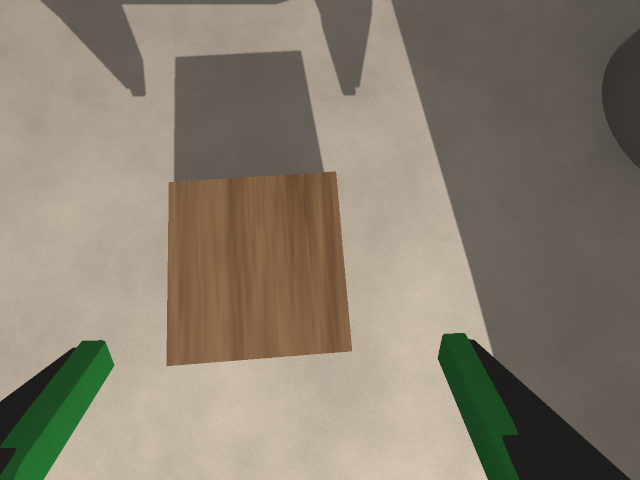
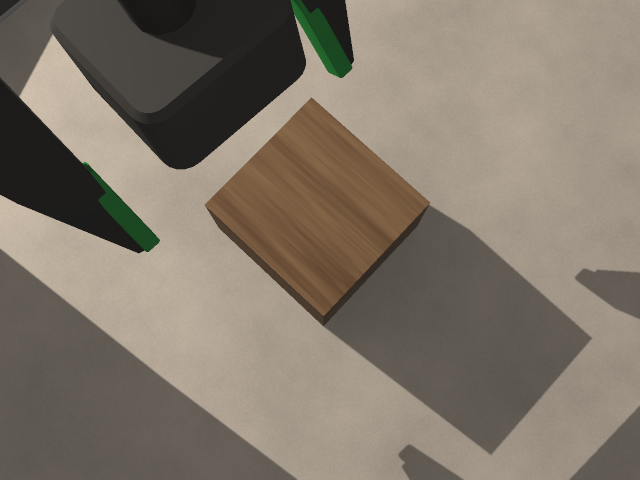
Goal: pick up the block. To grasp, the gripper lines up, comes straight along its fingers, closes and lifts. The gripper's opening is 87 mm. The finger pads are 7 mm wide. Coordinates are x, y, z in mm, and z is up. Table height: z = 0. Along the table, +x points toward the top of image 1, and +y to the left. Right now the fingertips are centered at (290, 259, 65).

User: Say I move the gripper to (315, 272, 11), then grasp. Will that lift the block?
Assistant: Yes.

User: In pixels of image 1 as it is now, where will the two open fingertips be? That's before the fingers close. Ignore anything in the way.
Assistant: (158, 278) and (361, 274)

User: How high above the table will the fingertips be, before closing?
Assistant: 11 mm

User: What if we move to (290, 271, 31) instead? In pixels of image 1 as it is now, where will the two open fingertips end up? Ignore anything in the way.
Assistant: (131, 342) and (374, 337)

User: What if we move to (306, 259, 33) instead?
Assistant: (165, 297) and (406, 292)

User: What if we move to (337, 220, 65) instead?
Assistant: (264, 186) and (558, 183)

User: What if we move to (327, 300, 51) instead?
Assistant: (20, 228) and (292, 224)

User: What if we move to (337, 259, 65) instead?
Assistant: (130, 185) and (428, 182)

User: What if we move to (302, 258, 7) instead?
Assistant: (192, 309) and (394, 305)
